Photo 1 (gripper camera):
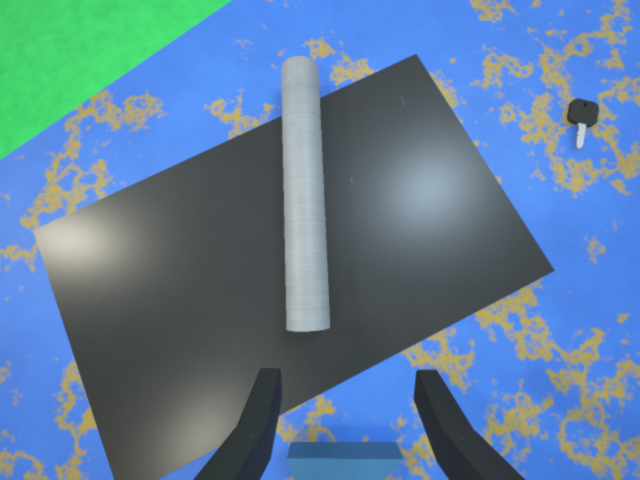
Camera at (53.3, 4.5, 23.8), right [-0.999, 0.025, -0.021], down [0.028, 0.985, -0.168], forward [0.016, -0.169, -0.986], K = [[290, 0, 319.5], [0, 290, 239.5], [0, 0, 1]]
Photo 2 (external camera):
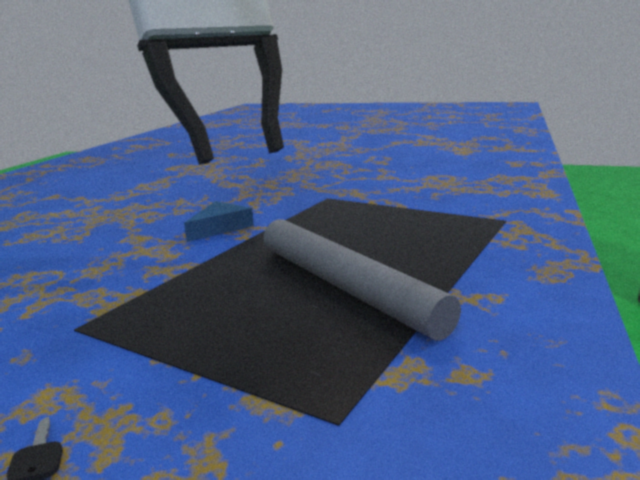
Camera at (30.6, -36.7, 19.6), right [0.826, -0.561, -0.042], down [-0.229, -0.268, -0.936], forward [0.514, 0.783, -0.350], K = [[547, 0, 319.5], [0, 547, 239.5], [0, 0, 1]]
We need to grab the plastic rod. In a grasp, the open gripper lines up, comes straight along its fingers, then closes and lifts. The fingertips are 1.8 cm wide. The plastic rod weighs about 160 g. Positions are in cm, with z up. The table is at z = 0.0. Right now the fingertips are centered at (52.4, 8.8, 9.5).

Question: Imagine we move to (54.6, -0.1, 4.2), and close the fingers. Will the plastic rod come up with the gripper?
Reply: No

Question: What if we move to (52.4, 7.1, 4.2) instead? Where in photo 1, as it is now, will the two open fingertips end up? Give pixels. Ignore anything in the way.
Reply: (294, 329) and (387, 329)
